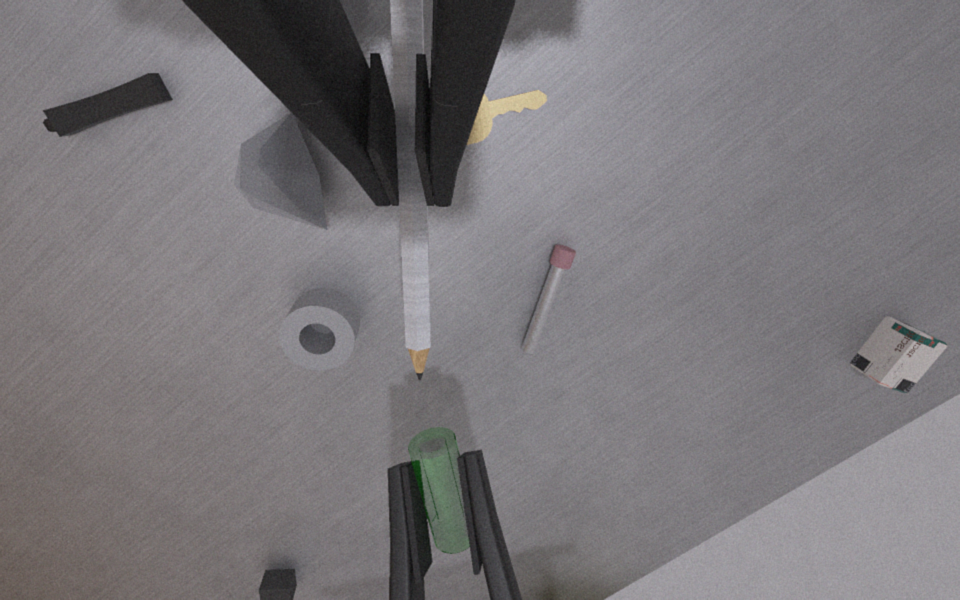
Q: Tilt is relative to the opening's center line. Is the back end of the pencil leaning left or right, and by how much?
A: Right, 11°

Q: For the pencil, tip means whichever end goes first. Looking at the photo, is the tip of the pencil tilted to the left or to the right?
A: To the left.

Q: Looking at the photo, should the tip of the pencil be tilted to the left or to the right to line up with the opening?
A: To the right.

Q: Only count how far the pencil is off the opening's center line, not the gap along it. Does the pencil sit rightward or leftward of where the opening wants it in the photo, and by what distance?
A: Rightward, 1.3 mm

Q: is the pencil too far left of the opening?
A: no

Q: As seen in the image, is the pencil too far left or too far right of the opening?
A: Too far right
